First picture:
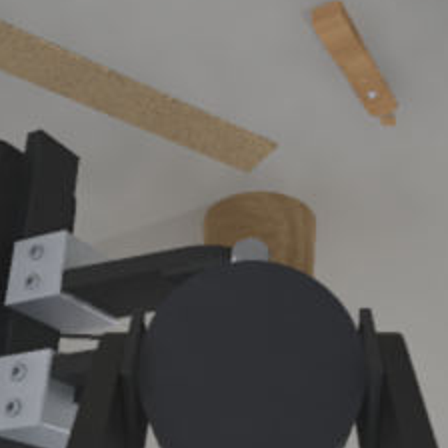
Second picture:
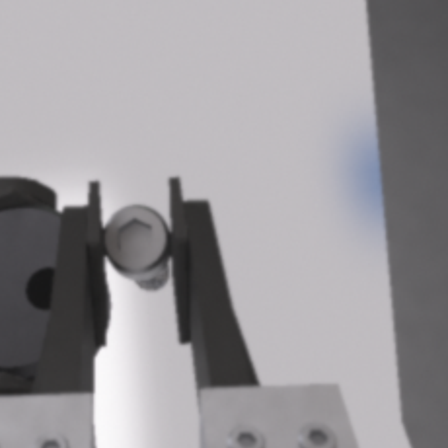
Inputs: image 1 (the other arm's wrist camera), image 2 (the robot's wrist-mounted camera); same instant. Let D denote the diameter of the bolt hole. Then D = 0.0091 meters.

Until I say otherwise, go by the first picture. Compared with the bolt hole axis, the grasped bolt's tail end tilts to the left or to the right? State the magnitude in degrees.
Can't tell exactly from this view: somewhere between 18 deg left and 13 deg right. I'd look again from closer, or from another side.

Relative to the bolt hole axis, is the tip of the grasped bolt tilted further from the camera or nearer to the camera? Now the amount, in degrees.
Can't tell exactly from this view: somewhere between 19 deg nearer and 13 deg further. A closer look or another angle would help.

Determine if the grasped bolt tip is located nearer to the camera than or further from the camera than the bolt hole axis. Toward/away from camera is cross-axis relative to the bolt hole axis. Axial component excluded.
further
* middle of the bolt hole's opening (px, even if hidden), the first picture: [242, 359]
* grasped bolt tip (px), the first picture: [251, 254]
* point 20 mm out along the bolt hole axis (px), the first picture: [243, 392]
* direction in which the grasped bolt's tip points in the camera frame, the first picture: [0.13, -0.61, -0.78]
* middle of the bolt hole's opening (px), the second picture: [47, 288]
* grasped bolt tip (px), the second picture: [151, 272]
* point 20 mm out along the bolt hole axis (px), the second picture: [29, 251]
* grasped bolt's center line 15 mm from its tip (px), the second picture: [143, 254]
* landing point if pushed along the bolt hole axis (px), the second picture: [151, 273]
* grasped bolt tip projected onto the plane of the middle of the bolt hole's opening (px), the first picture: [251, 252]

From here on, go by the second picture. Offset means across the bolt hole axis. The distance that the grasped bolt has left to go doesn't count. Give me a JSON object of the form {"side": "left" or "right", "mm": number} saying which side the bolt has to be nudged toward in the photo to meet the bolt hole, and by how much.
{"side": "left", "mm": 22}
